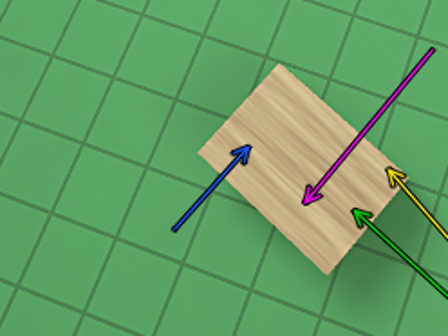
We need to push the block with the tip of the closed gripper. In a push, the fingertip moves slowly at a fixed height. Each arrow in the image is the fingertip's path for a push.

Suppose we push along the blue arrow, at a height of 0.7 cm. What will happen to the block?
It slides, and turns clockwise by about 25° (seen from above).
